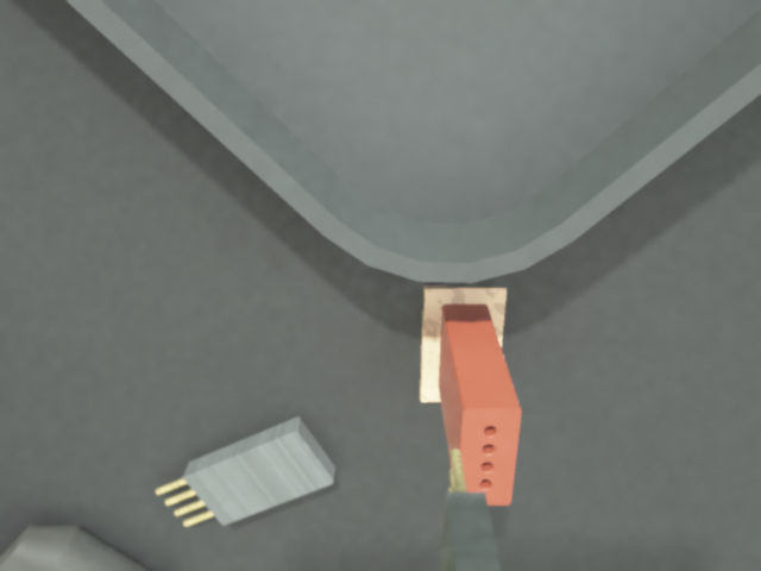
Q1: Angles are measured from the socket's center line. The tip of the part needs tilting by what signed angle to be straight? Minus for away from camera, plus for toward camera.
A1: -3°
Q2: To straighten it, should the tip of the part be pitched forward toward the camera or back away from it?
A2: The tip should be pitched back away from the camera.
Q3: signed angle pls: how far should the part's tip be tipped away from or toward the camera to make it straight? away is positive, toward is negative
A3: +3°
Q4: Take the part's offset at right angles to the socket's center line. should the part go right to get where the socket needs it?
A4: yes
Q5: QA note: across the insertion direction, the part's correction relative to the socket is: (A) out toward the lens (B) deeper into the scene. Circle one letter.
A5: B
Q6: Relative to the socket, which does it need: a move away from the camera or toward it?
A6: away
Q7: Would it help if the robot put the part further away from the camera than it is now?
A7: Yes
